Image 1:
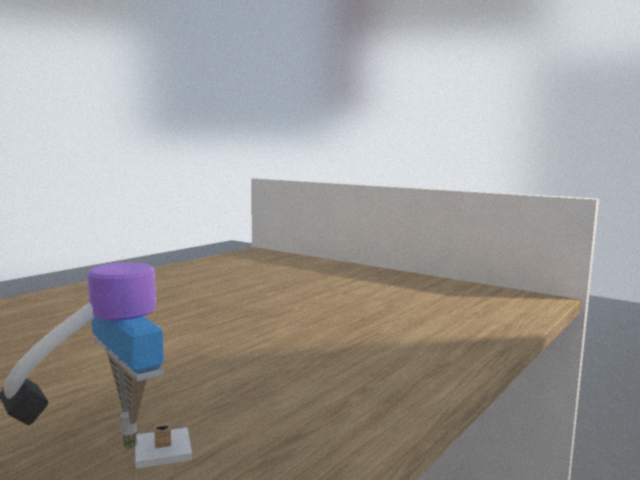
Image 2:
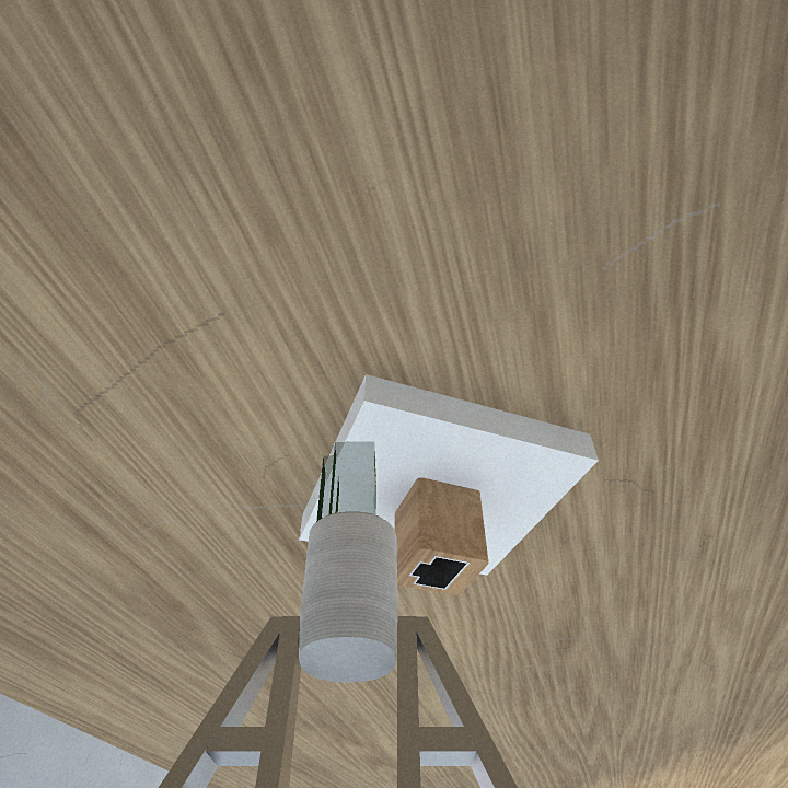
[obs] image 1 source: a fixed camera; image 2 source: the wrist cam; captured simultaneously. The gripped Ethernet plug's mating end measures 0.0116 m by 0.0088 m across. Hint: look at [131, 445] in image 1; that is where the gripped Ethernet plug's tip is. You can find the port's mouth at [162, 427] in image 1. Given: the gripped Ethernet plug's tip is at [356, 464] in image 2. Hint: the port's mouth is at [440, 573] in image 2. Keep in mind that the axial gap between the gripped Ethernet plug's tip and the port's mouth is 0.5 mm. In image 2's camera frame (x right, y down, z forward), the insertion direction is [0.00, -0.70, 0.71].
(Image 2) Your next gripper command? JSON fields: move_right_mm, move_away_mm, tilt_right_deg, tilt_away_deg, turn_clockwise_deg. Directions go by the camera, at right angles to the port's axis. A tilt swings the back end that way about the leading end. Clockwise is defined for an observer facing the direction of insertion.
{"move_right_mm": 16.1, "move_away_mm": 39.4, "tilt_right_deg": -1, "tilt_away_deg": 3, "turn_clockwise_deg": 20}
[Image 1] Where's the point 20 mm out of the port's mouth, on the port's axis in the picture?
[161, 410]
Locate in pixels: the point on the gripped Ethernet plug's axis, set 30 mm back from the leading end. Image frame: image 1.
[127, 418]
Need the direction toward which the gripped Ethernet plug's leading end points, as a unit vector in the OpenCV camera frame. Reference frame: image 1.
[0.04, 0.98, 0.20]
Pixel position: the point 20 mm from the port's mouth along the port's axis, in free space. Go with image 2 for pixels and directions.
[446, 667]
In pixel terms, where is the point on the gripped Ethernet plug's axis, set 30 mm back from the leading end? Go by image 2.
[348, 632]
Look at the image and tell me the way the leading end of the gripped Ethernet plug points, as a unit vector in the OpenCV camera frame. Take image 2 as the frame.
[-0.02, -0.66, 0.75]
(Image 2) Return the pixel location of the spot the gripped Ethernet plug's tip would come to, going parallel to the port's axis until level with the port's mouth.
[356, 461]
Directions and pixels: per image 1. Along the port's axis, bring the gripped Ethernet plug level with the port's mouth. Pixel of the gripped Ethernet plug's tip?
[131, 446]
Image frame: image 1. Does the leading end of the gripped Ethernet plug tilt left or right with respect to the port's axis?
Right
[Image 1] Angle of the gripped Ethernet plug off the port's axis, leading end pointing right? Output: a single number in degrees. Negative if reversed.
3
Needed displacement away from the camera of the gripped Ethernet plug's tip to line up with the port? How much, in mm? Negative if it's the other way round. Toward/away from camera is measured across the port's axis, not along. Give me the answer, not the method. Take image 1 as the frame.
29
